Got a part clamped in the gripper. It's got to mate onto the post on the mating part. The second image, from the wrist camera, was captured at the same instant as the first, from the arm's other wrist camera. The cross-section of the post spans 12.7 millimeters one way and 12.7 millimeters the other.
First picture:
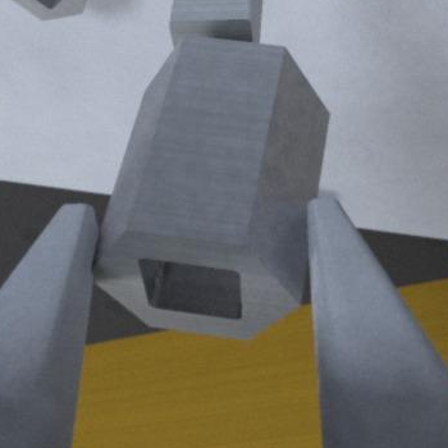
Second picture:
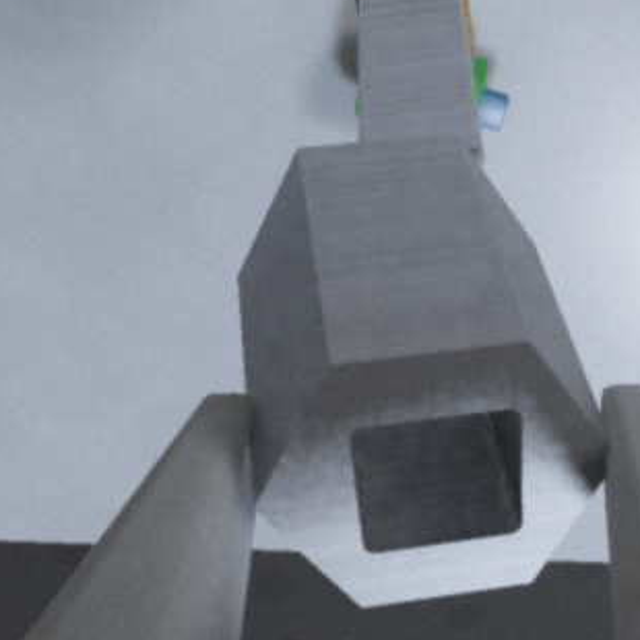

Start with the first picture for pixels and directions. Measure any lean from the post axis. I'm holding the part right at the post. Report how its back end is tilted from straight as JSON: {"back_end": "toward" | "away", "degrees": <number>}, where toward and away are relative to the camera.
{"back_end": "away", "degrees": 2}
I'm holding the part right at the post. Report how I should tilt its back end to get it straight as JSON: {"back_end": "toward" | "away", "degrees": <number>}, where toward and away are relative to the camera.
{"back_end": "toward", "degrees": 2}
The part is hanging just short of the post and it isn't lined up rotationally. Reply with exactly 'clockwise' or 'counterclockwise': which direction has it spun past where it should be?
clockwise
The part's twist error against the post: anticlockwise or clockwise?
The twist error is clockwise.
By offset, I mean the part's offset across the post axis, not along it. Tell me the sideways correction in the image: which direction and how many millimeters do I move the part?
Left, 4.3 mm
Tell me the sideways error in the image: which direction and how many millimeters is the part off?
Right, 4.3 mm
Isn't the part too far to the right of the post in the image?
Yes
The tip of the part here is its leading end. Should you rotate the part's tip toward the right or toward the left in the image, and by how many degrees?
Toward the left, 6°
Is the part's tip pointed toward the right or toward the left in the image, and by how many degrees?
Toward the right, 6°
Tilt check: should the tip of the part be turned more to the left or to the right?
left
